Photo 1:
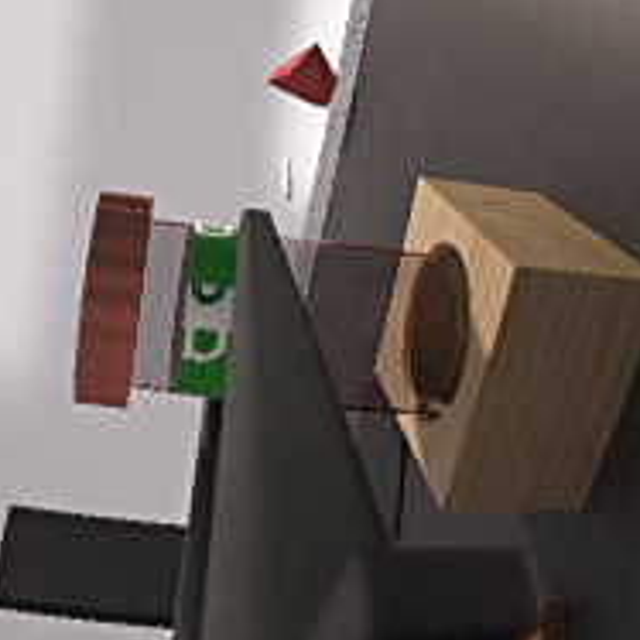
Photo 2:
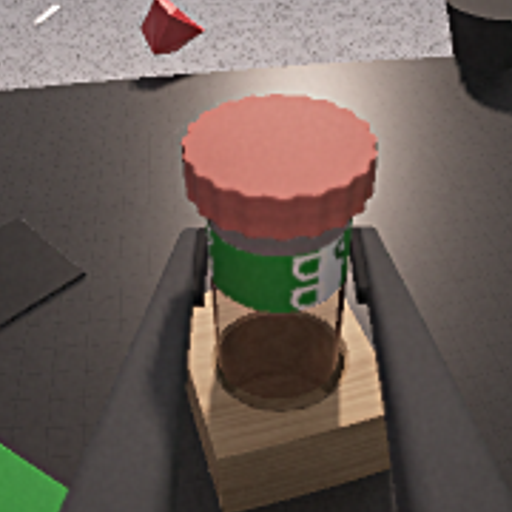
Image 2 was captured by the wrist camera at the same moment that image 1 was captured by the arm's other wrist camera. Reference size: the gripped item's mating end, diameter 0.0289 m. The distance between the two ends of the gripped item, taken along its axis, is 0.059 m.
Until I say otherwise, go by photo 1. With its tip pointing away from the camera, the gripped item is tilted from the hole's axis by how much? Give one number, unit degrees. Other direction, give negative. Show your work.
If it were straight, the gripped item would be seen about 69° from end-on
It's seen about 70° from end-on
Its back end leans 70 - 69 = 1° farther from the camera, so its tip points closer to the camera
So: -1
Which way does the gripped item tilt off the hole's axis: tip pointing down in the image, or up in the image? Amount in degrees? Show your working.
Tip at [425, 334]
50 mm back along its center line: [143, 303]
If it were straight, that would be at [143, 304]
The difference has a component of 1.0 px up in the image
At about 5.92 px/mm, that's 1.0 / 5.92 = 0.2 mm
Its back end leans asin(0.2 / 50) = 0° that way
So: 0 degrees
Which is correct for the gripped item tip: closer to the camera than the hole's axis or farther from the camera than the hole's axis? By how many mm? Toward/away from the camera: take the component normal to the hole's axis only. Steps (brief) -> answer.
Photo 1: tip at [425, 334], hole at [433, 332]
Photo 2: tip at [277, 353], hole at [280, 356]
Let g be the gap along the axis, d the offset away from photo 1's camera, and s the offset downward in photo 1
s ≈ 0.5 mm
In photo 1 it looks 1.4 mm out along the axis: 0.93 g + 0.36 d = 1.4
In photo 2 it looks -0.6 mm across the axis (right is positive): -0.67 d - 0.74 s = -0.6
Solving: g = 1.4 mm, d = 0.3 mm
So: 0.3 mm farther
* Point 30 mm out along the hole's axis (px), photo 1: [268, 316]
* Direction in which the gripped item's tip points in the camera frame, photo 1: [0.99, 0.13, 0.08]
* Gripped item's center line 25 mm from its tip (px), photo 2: [278, 277]
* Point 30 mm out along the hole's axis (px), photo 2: [281, 264]
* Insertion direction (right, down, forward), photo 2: [0.01, 0.85, 0.52]
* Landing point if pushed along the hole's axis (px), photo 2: [277, 356]
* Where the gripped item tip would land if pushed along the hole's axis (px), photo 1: [432, 335]
